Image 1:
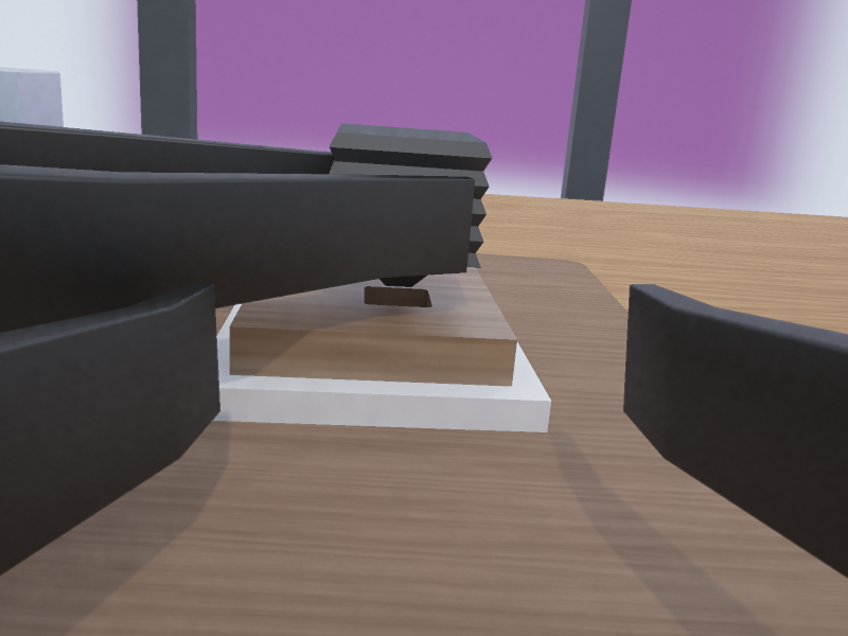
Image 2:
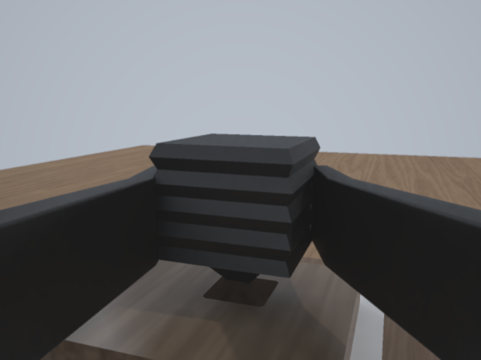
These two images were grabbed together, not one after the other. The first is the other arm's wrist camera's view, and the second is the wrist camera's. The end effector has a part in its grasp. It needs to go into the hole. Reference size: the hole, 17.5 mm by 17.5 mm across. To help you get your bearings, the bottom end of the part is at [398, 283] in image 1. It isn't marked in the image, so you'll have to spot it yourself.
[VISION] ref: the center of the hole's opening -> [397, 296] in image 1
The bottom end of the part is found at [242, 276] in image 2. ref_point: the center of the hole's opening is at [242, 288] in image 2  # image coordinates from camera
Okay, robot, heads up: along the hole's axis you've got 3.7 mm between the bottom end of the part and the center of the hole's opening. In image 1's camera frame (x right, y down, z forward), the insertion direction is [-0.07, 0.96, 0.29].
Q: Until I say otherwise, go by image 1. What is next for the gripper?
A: It's lined up and straight, so push it straight in.
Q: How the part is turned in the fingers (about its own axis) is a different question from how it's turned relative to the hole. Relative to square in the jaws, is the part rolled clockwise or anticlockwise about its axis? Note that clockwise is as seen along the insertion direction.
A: Clockwise
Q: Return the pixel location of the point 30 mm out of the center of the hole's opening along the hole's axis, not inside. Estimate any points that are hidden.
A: [404, 182]
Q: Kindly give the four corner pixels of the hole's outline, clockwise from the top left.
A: [364, 286], [427, 289], [432, 307], [363, 304]
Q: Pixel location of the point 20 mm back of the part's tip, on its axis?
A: [403, 207]
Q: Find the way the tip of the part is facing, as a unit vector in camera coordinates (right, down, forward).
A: [-0.07, 0.95, 0.29]
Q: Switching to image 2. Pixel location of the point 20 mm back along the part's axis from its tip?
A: [242, 207]
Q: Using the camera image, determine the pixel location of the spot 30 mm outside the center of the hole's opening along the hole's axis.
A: [242, 185]
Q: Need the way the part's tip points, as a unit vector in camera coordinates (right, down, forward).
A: [-0.01, 0.98, 0.18]
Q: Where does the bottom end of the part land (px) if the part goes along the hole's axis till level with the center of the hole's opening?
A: [242, 288]
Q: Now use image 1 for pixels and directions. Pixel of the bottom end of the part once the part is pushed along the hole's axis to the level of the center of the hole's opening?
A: [397, 296]
